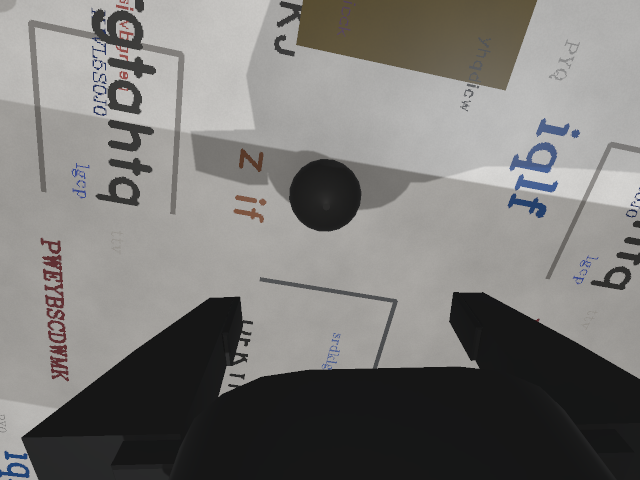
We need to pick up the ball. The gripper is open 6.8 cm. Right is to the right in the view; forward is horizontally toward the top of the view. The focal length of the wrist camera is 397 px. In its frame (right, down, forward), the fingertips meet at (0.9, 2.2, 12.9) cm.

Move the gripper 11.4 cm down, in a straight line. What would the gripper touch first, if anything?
The table
